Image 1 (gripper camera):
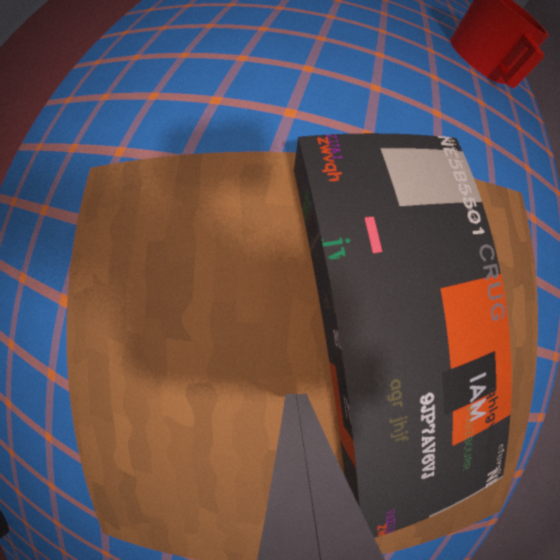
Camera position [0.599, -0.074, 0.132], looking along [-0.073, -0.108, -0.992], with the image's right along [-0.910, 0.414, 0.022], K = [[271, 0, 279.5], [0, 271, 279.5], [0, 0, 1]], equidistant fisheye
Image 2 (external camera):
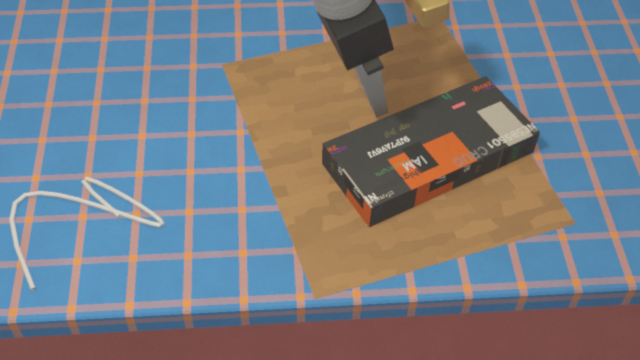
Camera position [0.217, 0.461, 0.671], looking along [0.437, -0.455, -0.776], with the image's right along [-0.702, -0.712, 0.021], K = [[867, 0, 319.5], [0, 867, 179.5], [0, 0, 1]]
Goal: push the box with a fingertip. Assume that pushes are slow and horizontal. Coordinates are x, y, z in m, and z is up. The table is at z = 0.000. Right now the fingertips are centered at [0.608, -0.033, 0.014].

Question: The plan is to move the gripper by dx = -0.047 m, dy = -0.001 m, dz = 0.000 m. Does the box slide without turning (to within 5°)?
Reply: Yes

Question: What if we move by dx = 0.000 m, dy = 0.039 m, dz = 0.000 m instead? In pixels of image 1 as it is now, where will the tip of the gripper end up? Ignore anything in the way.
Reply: [327, 467]
